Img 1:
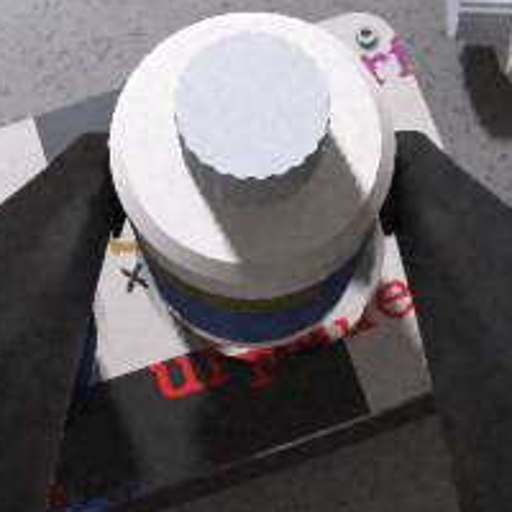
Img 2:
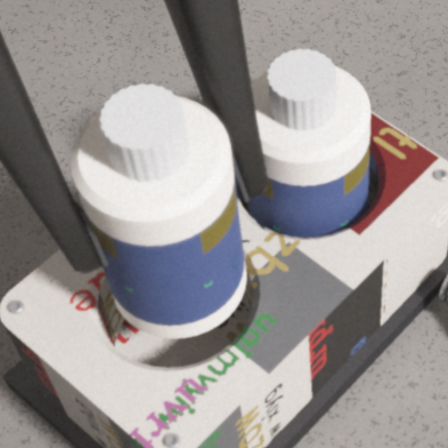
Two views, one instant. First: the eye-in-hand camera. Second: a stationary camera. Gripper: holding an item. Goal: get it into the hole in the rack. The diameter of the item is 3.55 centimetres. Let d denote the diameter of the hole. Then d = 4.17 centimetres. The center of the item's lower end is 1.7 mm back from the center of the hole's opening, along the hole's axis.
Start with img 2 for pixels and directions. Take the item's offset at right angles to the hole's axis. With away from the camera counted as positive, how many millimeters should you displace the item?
-2.2 mm

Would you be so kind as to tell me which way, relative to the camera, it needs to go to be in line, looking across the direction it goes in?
Toward the camera

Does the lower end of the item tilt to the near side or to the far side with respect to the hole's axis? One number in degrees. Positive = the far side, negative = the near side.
1.4
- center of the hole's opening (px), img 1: [266, 240]
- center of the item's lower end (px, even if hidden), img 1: [252, 247]
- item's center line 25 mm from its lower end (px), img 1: [252, 210]
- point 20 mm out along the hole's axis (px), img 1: [268, 214]
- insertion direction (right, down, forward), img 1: [0.02, 0.33, 0.94]
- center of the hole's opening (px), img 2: [174, 294]
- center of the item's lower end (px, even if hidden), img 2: [180, 282]
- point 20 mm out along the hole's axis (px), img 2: [164, 253]
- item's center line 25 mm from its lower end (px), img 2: [168, 232]
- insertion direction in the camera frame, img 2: [-0.02, 0.55, 0.83]
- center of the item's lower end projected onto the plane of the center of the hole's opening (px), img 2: [180, 285]
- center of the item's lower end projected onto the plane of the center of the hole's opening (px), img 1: [252, 250]

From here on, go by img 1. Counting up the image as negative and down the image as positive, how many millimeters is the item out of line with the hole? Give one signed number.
+1.6 mm

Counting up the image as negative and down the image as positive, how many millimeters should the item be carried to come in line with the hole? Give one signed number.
-1.6 mm
